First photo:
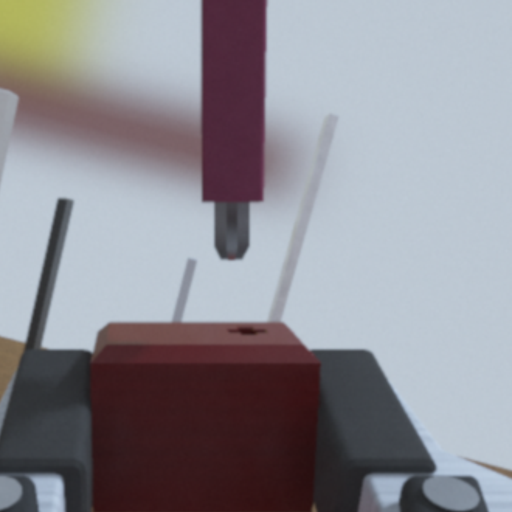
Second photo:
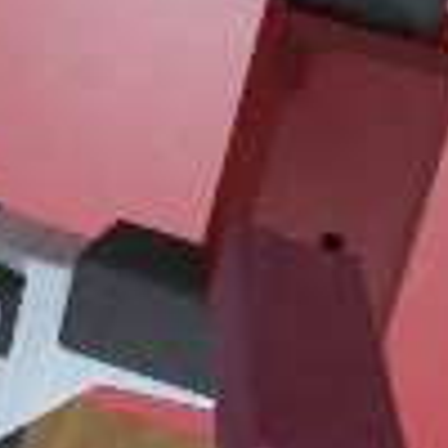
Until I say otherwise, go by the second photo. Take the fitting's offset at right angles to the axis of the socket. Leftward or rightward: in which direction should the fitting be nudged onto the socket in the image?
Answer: Rightward

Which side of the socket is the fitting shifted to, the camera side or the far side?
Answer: The camera side, 4.3 mm.

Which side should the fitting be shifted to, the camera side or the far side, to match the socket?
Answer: The far side, 4.3 mm.
